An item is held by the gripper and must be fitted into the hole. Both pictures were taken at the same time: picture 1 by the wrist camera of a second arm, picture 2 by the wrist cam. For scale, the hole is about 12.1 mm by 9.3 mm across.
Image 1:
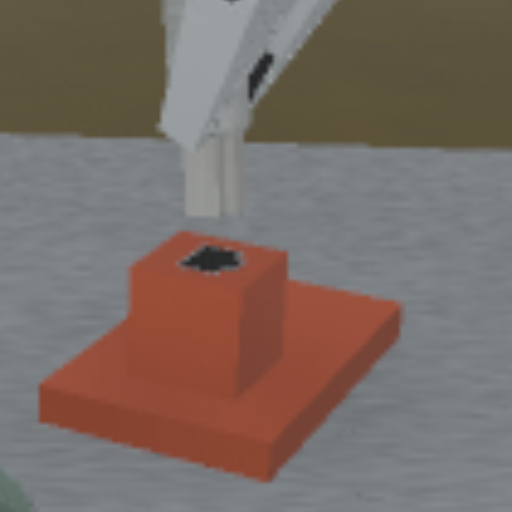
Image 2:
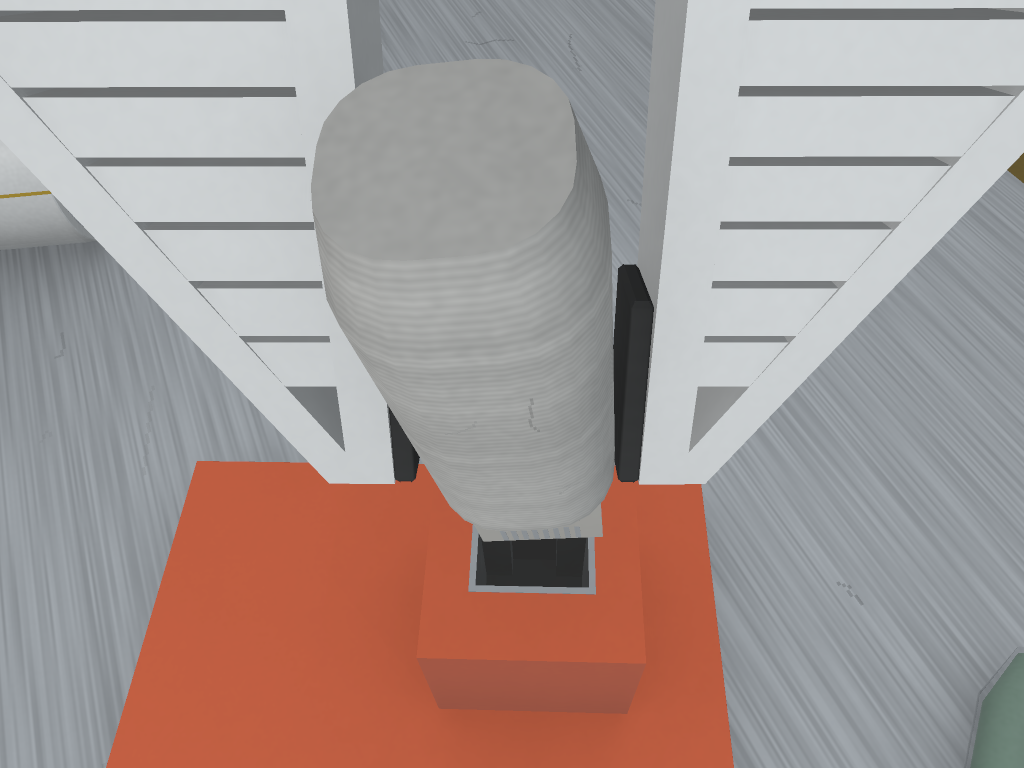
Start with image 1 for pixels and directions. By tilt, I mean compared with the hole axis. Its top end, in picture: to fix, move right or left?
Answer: right

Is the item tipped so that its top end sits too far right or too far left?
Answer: left

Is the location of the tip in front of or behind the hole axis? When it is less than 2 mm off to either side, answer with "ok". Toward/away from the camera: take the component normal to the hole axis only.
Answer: ok

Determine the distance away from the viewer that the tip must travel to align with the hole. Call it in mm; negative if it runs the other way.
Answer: 1.3

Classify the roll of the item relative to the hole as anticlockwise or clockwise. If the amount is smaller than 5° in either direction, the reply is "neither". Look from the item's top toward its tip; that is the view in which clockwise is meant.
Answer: neither

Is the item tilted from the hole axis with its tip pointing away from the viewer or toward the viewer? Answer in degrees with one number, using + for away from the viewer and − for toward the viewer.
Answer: -8
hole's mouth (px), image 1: [210, 259]
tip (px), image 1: [215, 211]
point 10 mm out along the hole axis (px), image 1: [212, 208]
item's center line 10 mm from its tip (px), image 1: [212, 158]
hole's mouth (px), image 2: [532, 555]
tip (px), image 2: [542, 507]
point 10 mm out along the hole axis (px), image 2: [531, 514]
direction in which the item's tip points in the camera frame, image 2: [0.12, 0.45, 0.89]
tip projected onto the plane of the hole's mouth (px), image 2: [542, 547]
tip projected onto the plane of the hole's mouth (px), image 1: [212, 261]

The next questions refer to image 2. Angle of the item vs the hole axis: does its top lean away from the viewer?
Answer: no

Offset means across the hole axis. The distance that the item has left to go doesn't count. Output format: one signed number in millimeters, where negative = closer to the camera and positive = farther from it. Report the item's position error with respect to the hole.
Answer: 0.9
